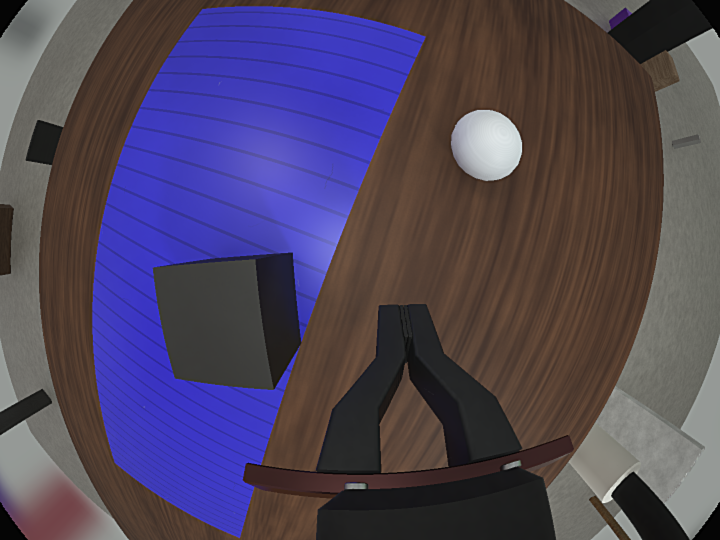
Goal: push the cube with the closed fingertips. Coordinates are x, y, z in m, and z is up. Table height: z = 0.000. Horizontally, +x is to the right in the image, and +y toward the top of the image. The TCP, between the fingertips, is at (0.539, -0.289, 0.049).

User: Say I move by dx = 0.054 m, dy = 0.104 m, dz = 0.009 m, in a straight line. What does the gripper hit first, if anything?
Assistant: Nothing

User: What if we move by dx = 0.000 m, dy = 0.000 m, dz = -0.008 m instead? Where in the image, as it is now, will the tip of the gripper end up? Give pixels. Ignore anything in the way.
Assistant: (398, 314)

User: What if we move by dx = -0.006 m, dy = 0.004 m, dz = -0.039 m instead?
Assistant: (380, 291)
